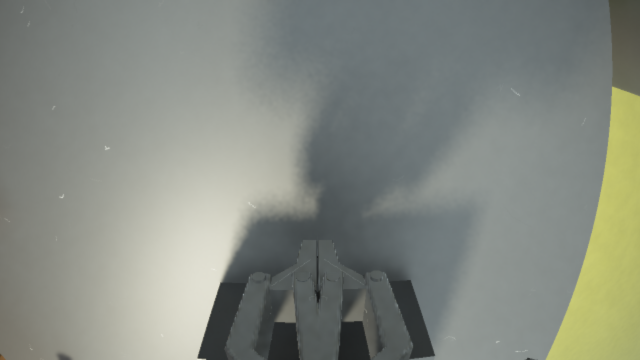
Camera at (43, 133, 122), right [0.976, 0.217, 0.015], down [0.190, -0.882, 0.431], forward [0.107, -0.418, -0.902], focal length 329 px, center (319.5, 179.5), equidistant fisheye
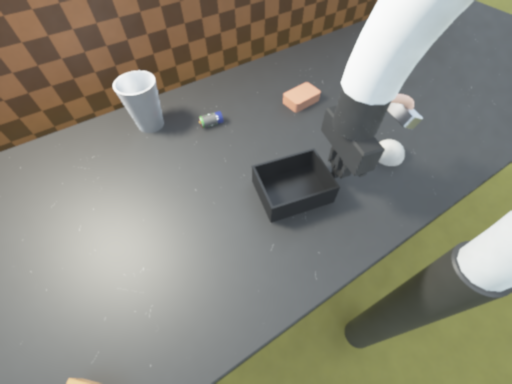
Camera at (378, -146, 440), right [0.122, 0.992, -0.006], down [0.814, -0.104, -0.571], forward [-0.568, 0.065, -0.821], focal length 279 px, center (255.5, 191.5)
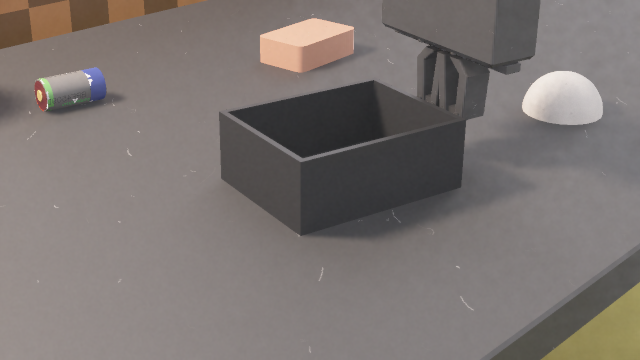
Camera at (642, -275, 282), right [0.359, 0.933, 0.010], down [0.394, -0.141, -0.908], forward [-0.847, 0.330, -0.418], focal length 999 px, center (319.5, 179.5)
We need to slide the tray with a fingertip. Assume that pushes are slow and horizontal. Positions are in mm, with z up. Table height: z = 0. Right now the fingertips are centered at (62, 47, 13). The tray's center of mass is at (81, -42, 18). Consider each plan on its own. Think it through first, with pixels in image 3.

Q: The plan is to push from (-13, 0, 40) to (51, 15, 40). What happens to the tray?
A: Center of mass: (340, 158)
Path: (346, 76) to (401, 102)
Looking along the push, its line passes 63 mm left of the center of mass.
Pushing on the left turns it clockwise.
Answer: It slides, and turns clockwise by about 25° (seen from above).

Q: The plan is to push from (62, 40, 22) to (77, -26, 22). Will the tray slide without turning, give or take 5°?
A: Center of mass: (340, 158)
Path: (438, 126) to (360, 146)
Looking along the push, its line passes 1 mm right of the center of mass.
That leaves almost no lever to turn it.
Answer: Yes

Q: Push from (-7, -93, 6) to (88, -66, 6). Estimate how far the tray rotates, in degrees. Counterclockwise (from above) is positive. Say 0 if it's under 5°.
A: Center of mass: (340, 158)
Path: (230, 137) to (310, 184)
Looking along the push, its line passes 25 mm right of the center of mass.
Pushing on the right turns it counterclockwise.
Answer: 33

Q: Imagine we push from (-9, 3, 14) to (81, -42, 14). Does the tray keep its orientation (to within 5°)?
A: Center of mass: (340, 158)
Path: (351, 110) to (340, 164)
The line of the push goes through the center of mass.
The fingertip meets that side 39° from head-on, so it slides along it, and the force ends up left of the center of mass.
That turns it clockwise.
Answer: No

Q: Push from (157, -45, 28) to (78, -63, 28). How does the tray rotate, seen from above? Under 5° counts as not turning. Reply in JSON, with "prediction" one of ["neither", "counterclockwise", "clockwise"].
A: Center of mass: (340, 158)
Path: (385, 191) to (309, 146)
Looking along the push, its line passes 19 mm left of the center of mass.
Pushing on the left turns it clockwise.
Answer: {"prediction": "clockwise"}
